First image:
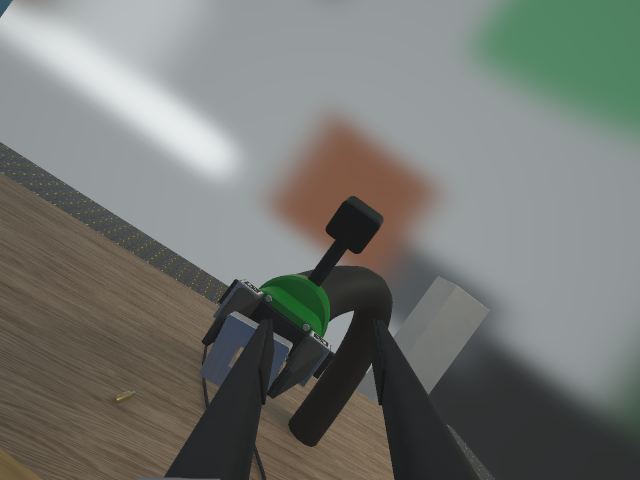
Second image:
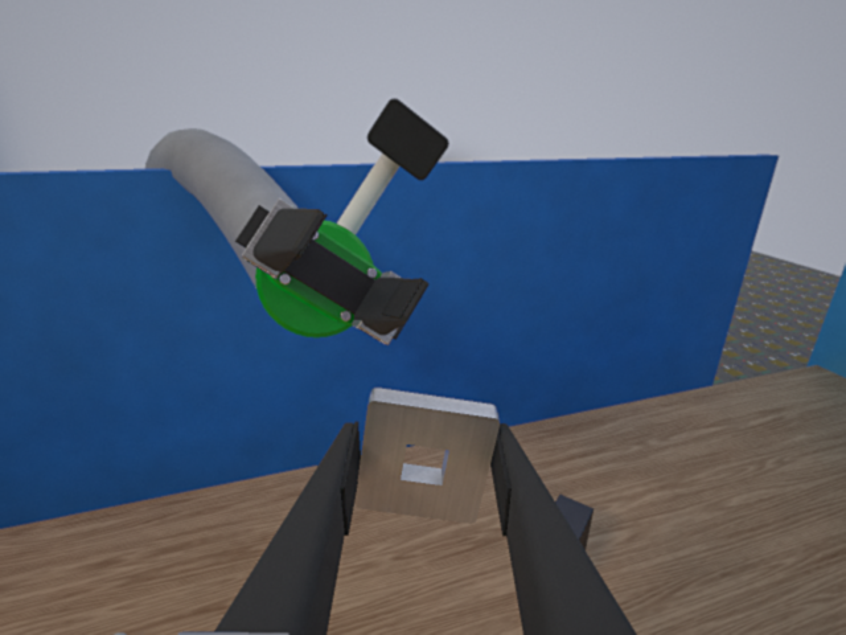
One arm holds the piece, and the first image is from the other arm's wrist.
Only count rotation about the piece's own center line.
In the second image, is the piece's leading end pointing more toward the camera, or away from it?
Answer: away
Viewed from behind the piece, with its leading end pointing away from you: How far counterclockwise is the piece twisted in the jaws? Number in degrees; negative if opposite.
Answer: -9
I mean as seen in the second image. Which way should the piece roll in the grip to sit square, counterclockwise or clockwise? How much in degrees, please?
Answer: counterclockwise, 9°
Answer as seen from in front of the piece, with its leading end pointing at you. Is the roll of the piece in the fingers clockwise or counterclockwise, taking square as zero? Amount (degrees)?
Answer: counterclockwise, 9°
